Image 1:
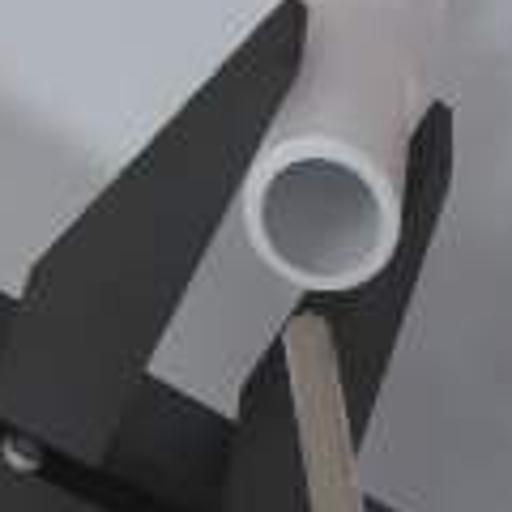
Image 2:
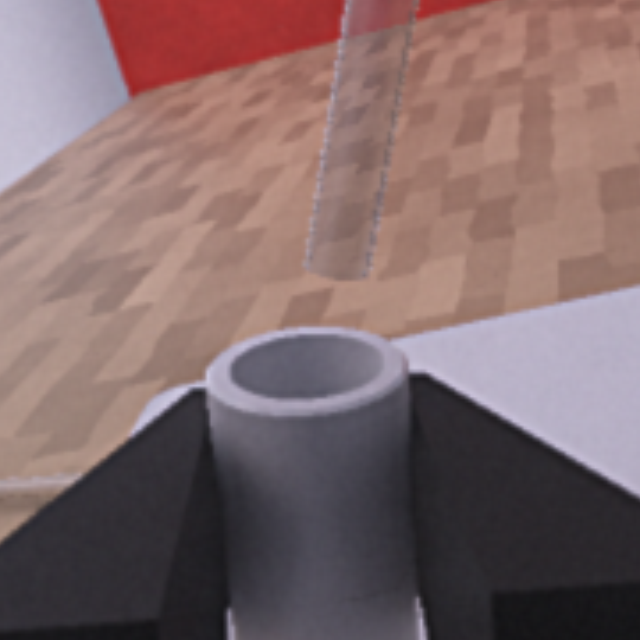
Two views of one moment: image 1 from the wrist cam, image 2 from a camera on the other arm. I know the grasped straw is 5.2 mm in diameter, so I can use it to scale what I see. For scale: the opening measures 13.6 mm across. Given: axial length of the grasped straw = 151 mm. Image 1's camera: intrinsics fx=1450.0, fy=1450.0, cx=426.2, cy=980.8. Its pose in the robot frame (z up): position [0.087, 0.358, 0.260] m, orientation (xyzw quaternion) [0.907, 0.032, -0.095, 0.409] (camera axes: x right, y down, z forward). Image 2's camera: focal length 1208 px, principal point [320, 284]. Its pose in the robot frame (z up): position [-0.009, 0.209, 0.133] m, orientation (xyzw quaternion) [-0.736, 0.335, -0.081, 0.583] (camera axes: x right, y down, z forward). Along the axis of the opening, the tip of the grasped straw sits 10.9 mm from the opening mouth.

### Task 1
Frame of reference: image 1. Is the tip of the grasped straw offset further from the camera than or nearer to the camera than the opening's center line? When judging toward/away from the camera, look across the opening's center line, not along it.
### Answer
Further
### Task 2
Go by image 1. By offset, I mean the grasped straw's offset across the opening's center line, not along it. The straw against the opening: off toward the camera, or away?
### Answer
away
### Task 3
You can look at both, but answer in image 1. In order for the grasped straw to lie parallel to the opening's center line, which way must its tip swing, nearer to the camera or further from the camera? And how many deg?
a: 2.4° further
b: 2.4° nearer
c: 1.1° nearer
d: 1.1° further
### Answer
a
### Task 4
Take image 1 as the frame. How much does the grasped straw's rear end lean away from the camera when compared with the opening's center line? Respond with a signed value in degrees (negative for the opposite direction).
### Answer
2.4
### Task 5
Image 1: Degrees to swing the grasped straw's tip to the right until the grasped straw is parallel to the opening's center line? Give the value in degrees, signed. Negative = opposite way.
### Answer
12.7
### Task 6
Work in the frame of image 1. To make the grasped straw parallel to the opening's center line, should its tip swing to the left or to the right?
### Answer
Right
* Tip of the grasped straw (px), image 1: [307, 334]
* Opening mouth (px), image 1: [321, 219]
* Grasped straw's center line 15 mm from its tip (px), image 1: [323, 428]
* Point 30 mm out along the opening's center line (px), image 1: [294, 386]
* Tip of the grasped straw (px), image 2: [336, 270]
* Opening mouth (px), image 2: [306, 365]
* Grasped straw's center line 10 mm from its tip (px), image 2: [357, 146]
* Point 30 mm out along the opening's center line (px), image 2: [280, 15]
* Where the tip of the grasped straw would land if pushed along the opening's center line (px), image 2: [344, 394]
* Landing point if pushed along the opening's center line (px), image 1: [315, 277]
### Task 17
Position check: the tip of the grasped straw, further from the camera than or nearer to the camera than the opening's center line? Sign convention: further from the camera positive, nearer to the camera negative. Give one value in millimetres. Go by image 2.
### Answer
-6.3
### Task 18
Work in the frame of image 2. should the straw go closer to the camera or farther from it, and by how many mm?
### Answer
farther from the camera, 6.3 mm
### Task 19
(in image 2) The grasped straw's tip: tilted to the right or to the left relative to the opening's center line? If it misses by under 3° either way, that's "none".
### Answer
Left
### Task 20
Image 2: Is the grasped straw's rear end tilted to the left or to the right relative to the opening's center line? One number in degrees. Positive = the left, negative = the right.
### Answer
-12.6
